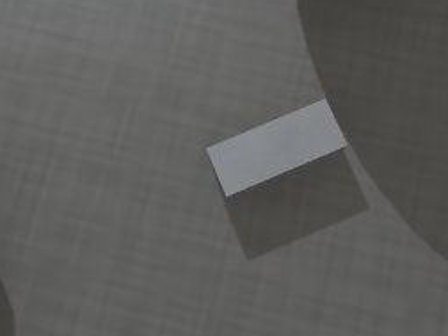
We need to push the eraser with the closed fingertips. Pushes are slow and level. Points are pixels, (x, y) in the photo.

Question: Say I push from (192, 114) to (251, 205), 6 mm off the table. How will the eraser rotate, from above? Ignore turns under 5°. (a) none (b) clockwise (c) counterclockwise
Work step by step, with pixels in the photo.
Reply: In the photo, it goes mostly down.
The center of mass is at (276, 149).
The push's line passes left of the center of mass.
Pushing down, left of the center of mass, turns it counterclockwise.
Answer: c
